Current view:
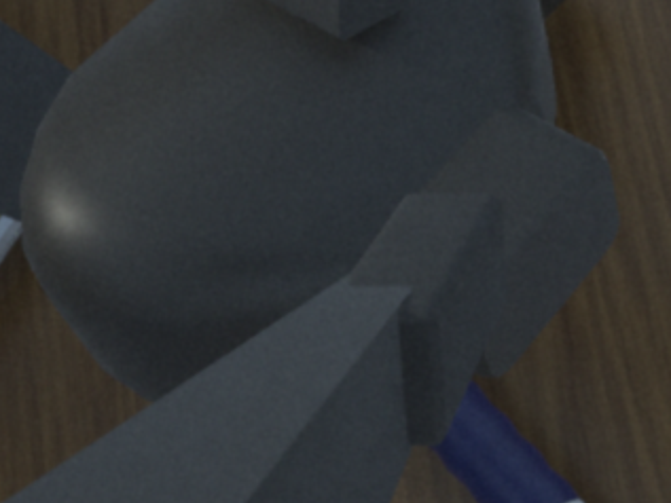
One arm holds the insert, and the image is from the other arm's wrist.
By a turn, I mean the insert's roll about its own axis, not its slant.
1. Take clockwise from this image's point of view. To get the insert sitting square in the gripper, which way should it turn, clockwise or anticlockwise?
Clockwise
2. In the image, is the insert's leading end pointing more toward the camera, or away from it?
Toward
